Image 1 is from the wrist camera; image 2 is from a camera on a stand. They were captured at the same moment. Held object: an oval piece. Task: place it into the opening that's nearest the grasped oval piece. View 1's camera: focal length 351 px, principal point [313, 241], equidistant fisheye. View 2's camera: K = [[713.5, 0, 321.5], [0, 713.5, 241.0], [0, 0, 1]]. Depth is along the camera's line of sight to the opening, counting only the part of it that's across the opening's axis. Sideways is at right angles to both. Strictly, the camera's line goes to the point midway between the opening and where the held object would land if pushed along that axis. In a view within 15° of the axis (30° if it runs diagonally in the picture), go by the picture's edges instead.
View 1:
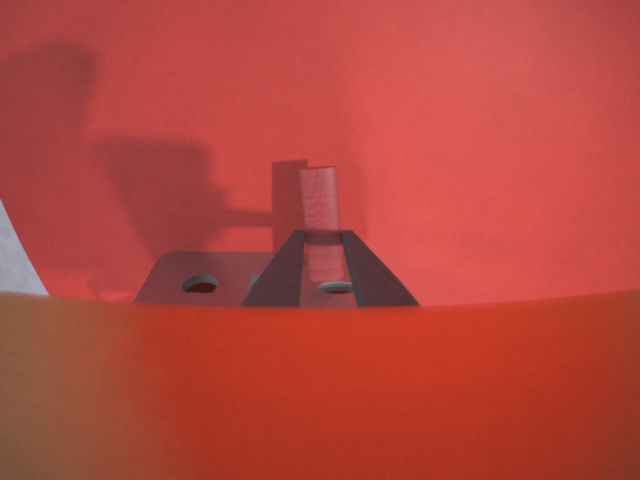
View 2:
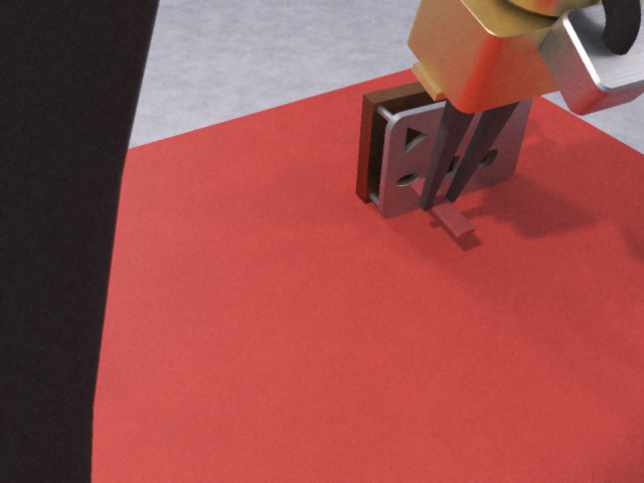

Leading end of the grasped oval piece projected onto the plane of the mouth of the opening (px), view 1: [326, 287]
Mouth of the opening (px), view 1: [338, 287]
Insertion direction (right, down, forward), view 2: [-0.46, -0.58, 0.67]
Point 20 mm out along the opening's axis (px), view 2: [424, 195]
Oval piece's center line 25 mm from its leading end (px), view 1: [322, 227]
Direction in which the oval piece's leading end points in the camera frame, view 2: [-0.52, -0.69, 0.50]
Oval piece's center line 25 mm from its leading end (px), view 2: [441, 206]
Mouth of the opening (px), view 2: [408, 179]
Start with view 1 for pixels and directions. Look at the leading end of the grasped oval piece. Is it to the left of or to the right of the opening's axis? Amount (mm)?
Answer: 5.6 mm left
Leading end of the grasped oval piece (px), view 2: [419, 181]
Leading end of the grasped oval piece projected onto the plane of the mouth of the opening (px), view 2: [414, 177]
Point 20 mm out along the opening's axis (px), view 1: [340, 252]
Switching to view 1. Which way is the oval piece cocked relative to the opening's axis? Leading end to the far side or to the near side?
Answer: Near side
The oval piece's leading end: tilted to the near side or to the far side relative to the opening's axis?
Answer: Near side
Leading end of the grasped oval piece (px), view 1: [326, 278]
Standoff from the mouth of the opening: 5.4 mm
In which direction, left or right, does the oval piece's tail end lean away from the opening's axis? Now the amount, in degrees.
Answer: 5.5 degrees left
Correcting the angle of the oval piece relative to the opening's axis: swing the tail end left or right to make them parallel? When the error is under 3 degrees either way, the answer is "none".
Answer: Right
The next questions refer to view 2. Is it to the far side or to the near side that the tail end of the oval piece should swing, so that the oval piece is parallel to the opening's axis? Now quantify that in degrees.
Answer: 11.5 degrees to the near side
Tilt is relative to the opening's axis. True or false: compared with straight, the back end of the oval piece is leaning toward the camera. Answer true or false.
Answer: false
